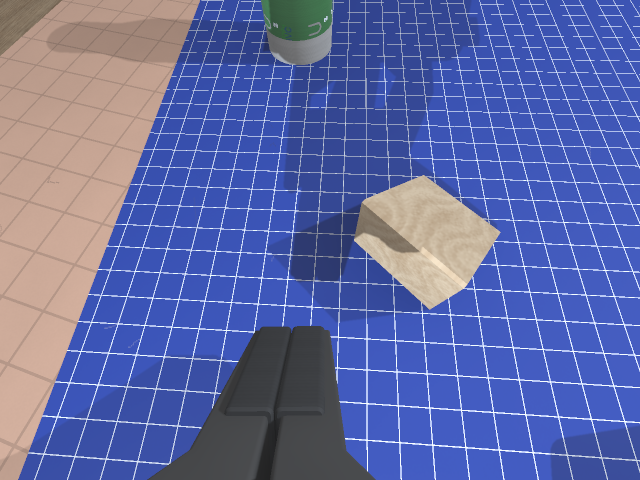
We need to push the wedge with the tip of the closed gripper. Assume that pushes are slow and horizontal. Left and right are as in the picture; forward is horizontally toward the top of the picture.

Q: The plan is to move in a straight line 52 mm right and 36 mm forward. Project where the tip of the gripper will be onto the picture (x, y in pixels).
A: (446, 248)

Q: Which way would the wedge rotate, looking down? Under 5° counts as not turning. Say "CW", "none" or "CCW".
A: CCW

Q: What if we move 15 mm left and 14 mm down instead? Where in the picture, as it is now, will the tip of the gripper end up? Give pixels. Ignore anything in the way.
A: (252, 360)
